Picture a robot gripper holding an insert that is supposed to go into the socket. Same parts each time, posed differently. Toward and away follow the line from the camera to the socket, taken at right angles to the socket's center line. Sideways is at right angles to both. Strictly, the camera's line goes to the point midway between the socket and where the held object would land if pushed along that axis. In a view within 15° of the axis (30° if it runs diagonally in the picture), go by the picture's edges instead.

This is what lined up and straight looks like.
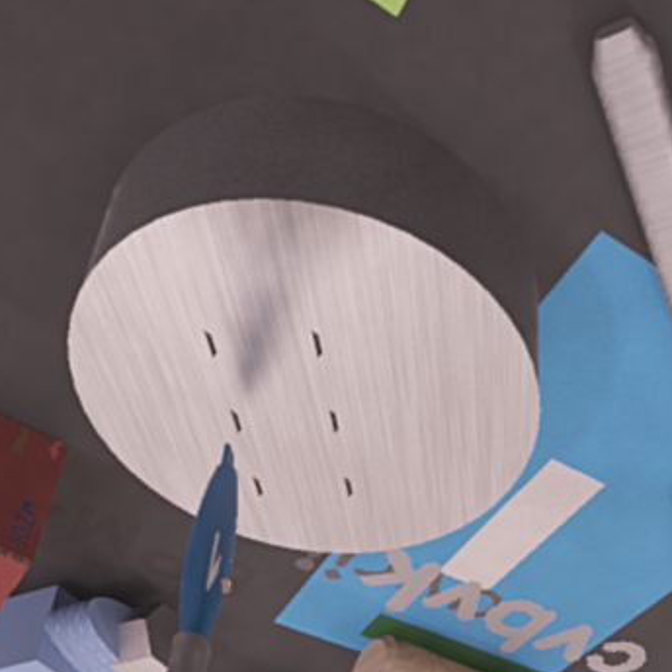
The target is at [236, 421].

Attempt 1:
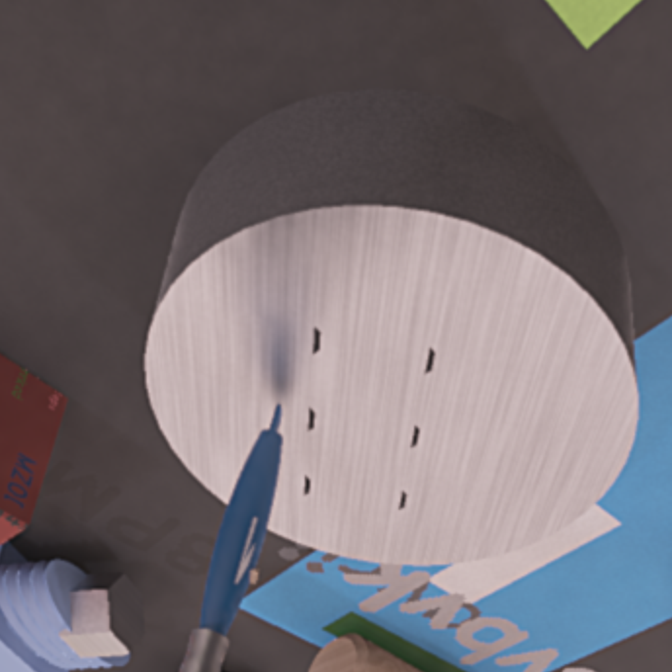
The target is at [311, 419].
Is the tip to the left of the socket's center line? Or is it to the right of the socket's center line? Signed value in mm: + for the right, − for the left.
-4.7
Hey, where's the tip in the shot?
[280, 409]

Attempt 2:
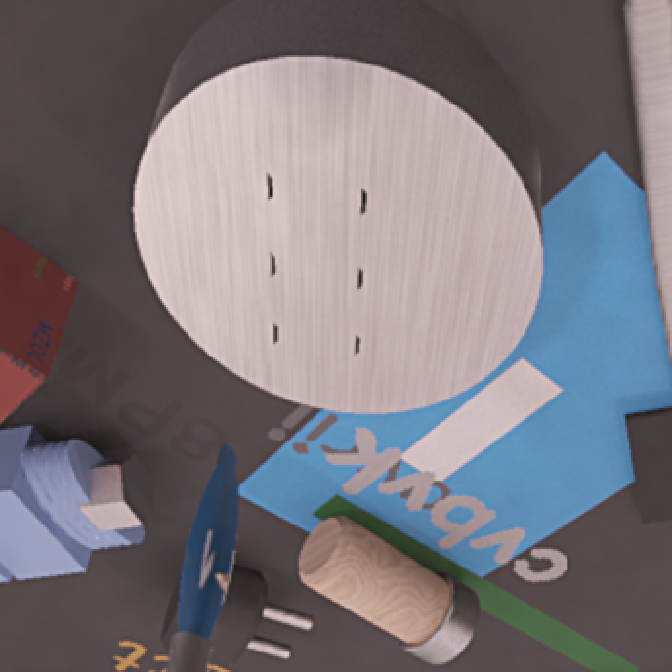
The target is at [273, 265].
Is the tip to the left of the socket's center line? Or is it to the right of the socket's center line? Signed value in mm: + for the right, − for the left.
-0.9
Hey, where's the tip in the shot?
[231, 449]

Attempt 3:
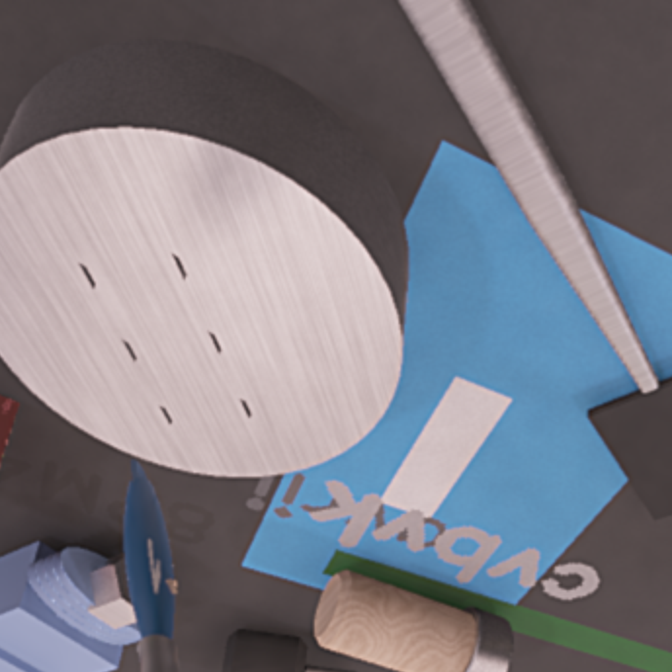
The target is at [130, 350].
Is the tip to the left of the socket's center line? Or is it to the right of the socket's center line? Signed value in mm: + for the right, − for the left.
5.9
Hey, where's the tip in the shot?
[138, 465]
